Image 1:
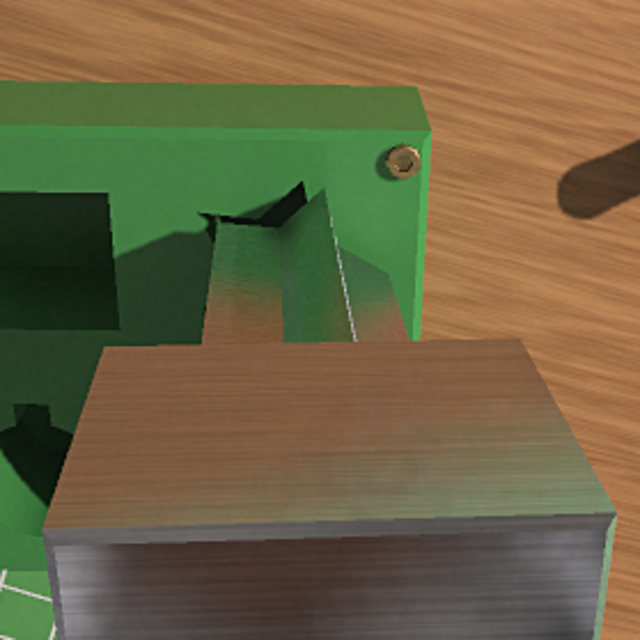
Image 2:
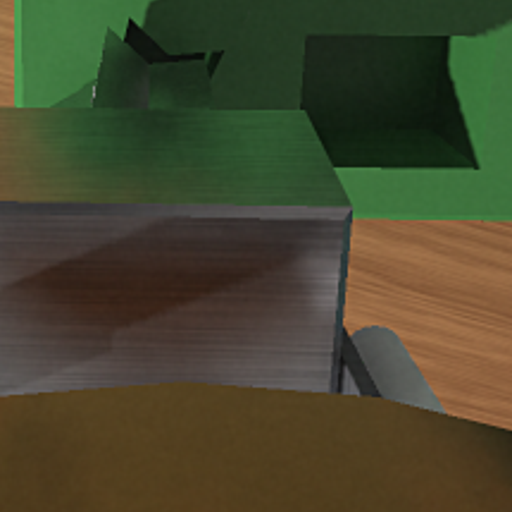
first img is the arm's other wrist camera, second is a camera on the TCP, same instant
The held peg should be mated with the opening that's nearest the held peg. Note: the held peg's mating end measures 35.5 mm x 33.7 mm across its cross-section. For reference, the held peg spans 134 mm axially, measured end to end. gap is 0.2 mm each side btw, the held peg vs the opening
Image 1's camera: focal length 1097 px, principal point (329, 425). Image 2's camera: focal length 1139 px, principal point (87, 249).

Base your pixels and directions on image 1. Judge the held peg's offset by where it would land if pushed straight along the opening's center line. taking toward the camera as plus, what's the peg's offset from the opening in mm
+1.1 mm

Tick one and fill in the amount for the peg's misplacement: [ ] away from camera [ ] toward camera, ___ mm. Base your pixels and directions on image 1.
Toward camera, 1.1 mm

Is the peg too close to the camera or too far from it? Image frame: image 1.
Too close

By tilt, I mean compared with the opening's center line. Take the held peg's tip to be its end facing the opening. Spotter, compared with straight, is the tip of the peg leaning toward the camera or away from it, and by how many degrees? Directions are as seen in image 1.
Away from the camera, 2°

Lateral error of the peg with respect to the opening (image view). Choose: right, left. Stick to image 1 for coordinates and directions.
Right

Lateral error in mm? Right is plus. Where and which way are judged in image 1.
4.5 mm

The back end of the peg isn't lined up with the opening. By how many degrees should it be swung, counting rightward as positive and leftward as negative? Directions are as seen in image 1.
-3°
